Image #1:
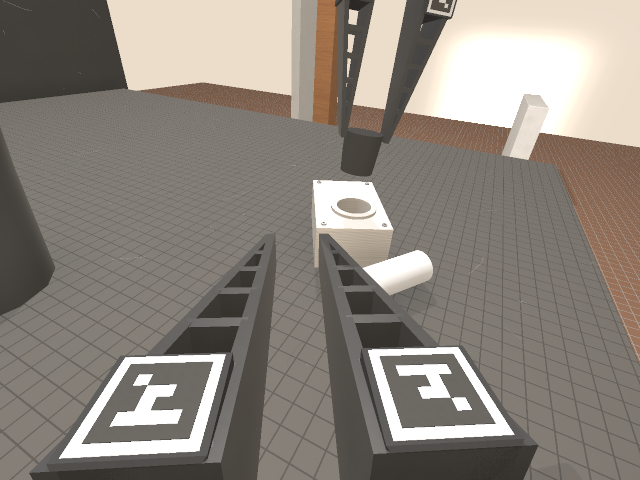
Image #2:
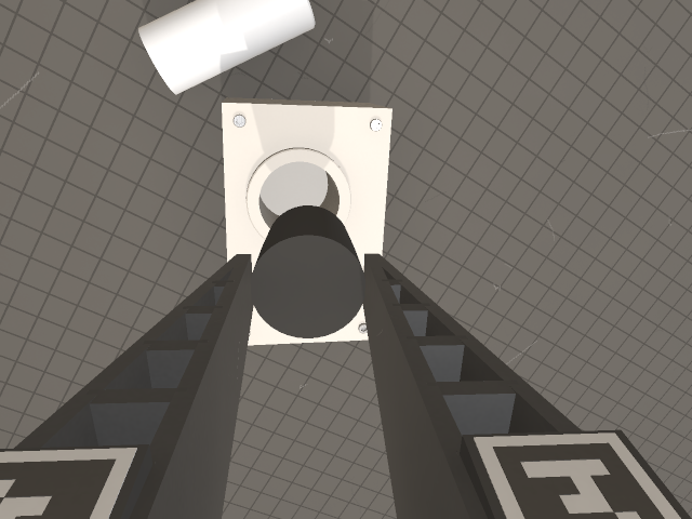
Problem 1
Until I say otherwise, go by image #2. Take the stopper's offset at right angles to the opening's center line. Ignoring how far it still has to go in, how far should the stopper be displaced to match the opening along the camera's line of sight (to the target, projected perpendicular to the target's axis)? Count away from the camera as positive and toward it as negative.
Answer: -6.5 mm

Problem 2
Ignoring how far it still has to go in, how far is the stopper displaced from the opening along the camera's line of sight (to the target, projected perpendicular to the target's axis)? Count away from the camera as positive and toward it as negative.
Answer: +6.5 mm

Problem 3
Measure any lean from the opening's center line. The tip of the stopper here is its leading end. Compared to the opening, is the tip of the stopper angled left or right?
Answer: Right.

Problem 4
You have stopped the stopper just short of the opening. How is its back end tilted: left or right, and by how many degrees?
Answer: Left, 7°

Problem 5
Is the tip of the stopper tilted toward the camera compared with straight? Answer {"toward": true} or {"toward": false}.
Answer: {"toward": true}

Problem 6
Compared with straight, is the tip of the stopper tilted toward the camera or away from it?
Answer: The tip is tilted 2° toward the camera.

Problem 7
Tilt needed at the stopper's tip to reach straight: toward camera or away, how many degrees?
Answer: Away, 2°
